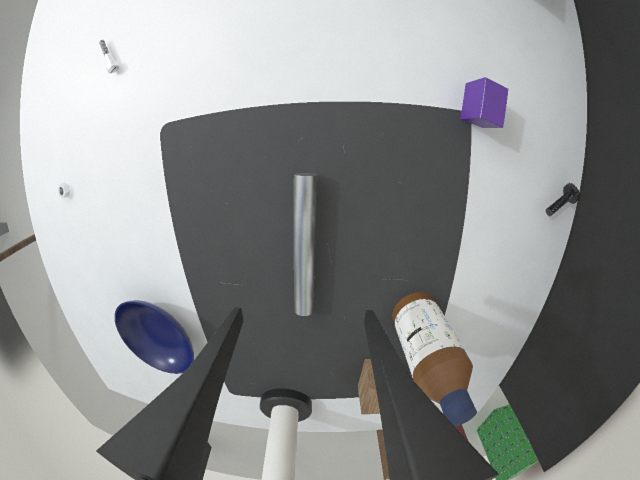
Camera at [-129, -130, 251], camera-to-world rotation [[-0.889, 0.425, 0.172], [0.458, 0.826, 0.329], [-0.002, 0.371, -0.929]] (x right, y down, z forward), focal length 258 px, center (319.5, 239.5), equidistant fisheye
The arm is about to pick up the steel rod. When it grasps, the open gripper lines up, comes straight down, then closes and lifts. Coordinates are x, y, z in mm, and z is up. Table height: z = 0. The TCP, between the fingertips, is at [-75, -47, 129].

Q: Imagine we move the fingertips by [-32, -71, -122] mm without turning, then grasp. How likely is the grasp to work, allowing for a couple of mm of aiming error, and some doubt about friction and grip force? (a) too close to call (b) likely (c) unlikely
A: c

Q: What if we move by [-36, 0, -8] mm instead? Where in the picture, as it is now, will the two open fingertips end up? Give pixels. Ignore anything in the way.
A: [293, 286] and [415, 285]

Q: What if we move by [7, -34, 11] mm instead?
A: [193, 283] and [330, 288]

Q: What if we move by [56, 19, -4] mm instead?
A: [203, 350] and [300, 358]

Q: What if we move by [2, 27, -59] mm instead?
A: [276, 295] and [364, 296]

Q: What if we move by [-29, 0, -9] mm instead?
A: [284, 288] and [405, 288]

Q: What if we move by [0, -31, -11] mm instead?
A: [219, 265] and [342, 267]

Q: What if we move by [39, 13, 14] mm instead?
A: [204, 357] and [316, 365]

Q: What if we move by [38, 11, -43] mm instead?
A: [227, 306] and [318, 309]
